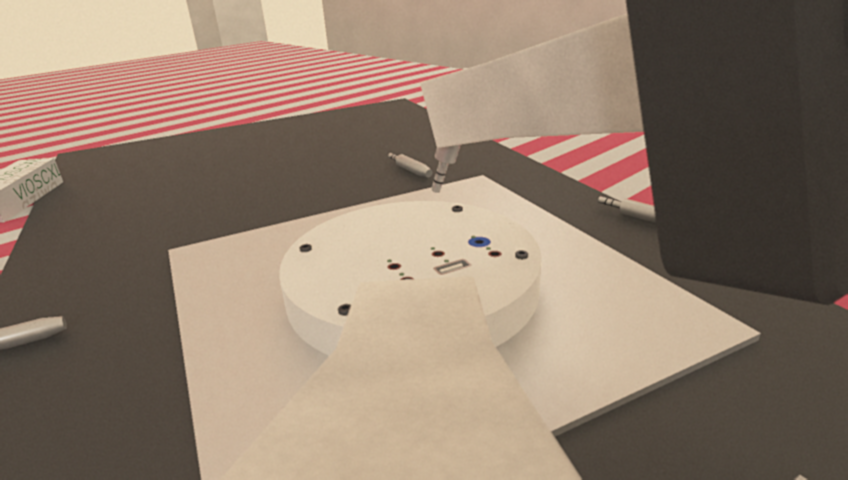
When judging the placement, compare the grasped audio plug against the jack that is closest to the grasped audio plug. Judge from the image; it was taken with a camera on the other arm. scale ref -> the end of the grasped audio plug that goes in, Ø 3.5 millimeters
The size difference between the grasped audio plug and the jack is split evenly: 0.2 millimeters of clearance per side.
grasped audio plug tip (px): (435, 191)
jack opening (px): (438, 253)
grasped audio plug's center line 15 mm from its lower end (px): (445, 156)
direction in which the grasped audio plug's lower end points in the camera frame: [-0.24, 0.83, 0.51]
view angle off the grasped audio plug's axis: 64.4°
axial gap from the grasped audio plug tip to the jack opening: 27.2 mm
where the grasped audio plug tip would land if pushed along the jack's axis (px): (438, 253)
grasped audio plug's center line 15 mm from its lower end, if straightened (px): (433, 154)

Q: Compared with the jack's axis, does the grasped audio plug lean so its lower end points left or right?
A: left

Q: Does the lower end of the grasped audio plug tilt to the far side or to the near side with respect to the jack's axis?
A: far side
